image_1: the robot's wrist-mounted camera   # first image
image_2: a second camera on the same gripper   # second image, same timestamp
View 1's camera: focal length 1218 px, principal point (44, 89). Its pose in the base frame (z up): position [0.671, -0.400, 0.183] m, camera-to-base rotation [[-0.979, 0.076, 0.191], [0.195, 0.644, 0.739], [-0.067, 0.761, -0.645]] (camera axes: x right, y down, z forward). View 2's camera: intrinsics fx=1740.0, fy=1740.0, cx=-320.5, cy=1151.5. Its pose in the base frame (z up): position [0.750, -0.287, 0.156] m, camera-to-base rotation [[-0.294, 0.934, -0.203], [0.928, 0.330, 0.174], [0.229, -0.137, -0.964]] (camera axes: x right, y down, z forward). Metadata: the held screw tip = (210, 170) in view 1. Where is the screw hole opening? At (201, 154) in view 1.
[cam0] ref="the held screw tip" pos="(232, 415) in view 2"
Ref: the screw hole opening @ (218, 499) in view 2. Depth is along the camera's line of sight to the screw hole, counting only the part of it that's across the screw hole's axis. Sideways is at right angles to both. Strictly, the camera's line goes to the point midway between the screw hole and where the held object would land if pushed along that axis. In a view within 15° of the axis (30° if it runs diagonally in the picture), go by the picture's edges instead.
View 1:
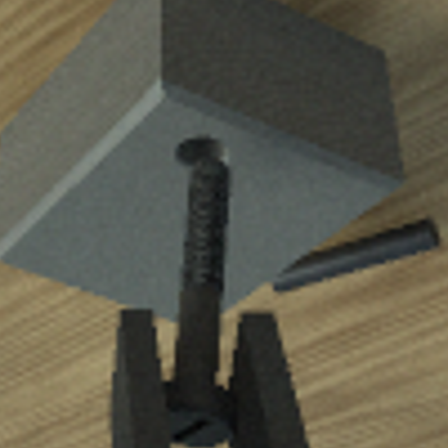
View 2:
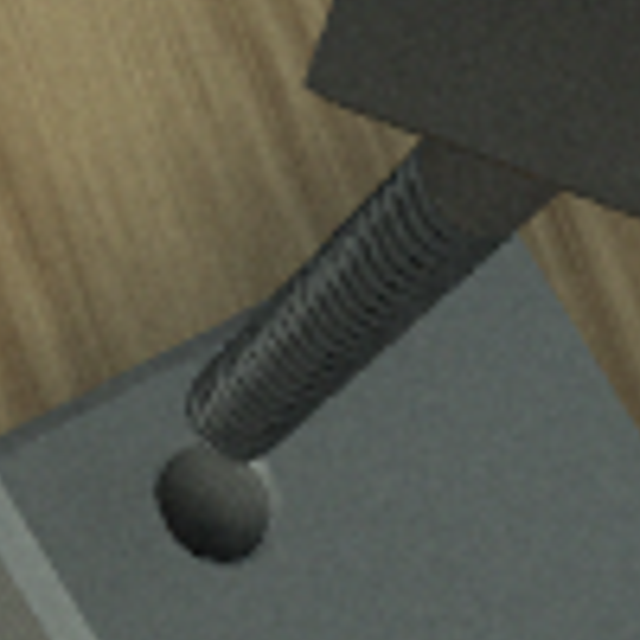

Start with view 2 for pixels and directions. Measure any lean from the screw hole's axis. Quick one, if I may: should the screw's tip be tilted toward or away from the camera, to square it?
Toward

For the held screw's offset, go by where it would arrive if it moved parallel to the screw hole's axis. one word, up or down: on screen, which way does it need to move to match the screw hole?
down

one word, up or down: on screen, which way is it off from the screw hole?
up
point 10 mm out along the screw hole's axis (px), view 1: (202, 208)
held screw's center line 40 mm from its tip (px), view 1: (191, 422)
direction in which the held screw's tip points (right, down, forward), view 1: [0.15, -0.75, 0.64]
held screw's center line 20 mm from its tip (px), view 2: (455, 199)
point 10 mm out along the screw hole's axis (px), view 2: (317, 405)
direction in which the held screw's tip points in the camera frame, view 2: [-0.19, 0.07, 0.98]
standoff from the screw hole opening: 4.9 mm
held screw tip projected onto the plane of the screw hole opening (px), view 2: (188, 460)
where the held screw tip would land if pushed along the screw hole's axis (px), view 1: (210, 143)
